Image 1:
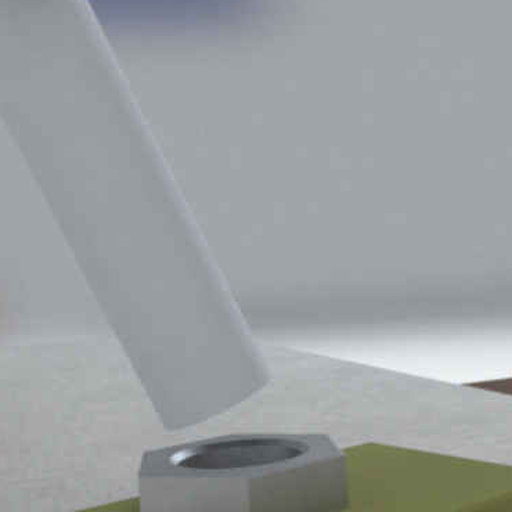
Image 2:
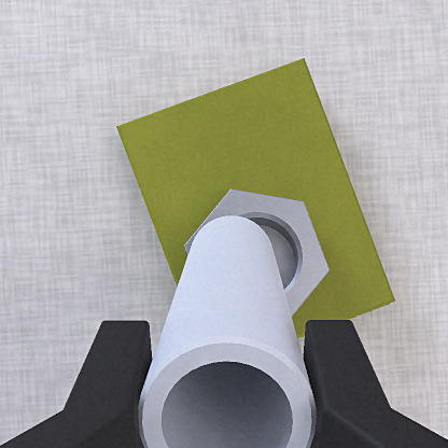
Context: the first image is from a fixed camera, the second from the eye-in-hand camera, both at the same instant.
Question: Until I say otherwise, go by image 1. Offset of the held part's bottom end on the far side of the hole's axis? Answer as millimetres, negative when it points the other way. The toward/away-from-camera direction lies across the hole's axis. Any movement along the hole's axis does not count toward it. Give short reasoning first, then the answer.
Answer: Tip at [218, 401], hole at [240, 452]
Gap along the axis ≈ 11.8 mm
Pushed straight in, it lands at [222, 447]
Its miss has a component of 6.9 px away from the camera
Scale that way ≈ 0.79 px/mm
Offset = 6.9 / 0.79 = 8.7 mm
Answer: +8.7
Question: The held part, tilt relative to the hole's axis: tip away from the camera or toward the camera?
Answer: away
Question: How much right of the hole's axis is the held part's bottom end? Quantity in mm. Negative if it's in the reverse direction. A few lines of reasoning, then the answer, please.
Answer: Tip at [218, 401], hole at [240, 452]
Gap along the axis ≈ 11.8 mm
Pushed straight in, it lands at [222, 447]
Its miss has a component of 17.4 px left
Scale that way ≈ 4.11 px/mm
Offset = 17.4 / 4.11 = 4.2 mm
Answer: -4.2
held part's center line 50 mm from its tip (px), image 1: [125, 217]
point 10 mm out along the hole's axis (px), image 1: [236, 412]
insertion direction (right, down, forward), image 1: [0.06, 0.99, 0.10]
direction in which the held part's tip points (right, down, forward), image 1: [0.41, 0.89, 0.21]
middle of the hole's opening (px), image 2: [257, 257]
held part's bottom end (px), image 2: [231, 258]
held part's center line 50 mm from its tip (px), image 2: [230, 294]
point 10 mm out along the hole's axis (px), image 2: [258, 252]
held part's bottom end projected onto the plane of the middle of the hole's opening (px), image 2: [231, 264]
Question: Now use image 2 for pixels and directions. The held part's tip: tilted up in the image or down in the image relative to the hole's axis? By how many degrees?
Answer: up, 22°
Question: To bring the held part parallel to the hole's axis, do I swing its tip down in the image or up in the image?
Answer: down
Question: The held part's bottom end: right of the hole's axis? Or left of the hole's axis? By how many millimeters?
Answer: left, 9.4 mm
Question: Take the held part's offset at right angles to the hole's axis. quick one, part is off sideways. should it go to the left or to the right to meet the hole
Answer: to the right
